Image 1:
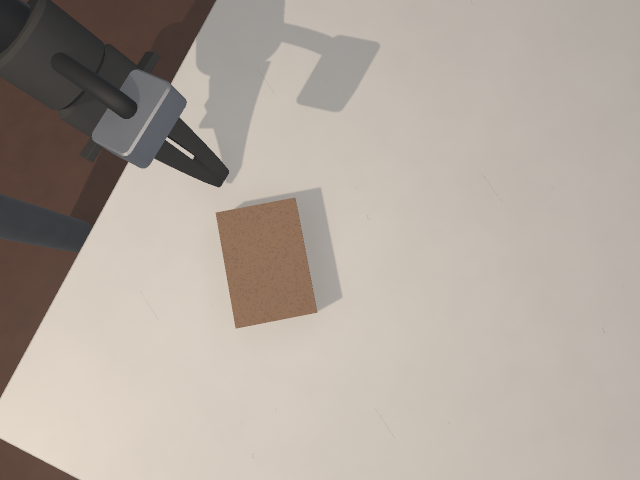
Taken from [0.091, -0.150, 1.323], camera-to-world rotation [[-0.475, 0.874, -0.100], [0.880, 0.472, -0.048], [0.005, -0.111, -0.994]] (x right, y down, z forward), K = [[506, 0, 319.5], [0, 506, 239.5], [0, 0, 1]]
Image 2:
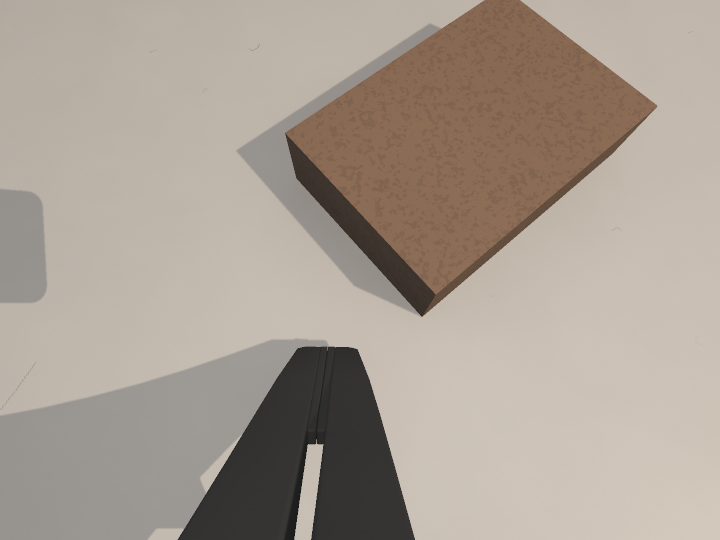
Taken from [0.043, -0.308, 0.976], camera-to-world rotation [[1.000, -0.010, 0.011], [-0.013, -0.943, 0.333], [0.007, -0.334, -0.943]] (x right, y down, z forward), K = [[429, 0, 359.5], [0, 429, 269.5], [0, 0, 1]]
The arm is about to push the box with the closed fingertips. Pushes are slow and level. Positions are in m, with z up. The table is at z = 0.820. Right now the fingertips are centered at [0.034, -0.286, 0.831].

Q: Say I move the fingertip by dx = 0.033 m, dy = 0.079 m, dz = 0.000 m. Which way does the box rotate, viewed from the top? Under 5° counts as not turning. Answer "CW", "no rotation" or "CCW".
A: CW
